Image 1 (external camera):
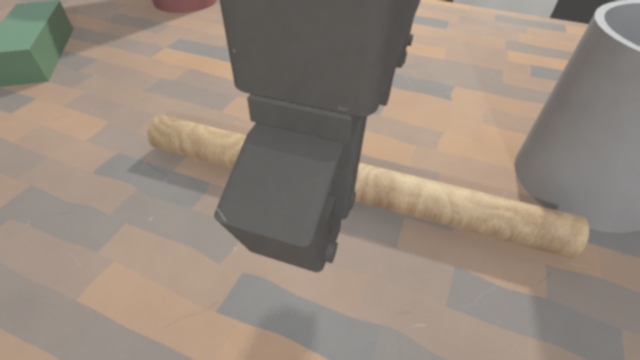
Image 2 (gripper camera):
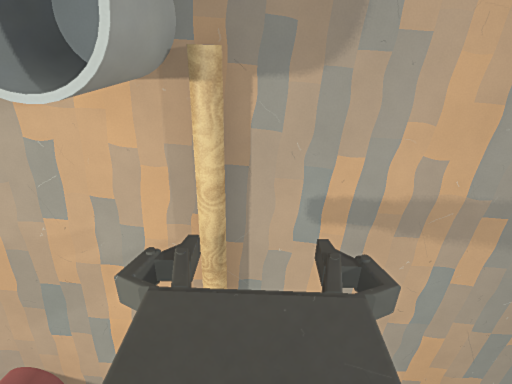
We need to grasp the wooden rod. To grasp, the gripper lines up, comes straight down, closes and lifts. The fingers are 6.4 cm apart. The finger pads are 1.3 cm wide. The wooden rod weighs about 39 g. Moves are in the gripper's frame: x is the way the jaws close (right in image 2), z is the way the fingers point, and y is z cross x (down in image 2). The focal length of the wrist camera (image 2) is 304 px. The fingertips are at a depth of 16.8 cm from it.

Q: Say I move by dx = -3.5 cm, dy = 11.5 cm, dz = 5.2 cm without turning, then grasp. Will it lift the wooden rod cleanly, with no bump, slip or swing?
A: Yes

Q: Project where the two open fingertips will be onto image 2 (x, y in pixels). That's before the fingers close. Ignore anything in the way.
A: (179, 315) and (252, 318)

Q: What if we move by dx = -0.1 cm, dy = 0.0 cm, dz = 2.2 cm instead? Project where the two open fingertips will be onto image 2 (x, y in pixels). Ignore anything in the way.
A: (204, 224) and (308, 227)

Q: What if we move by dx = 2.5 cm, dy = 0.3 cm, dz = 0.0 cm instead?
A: (245, 251) and (360, 254)
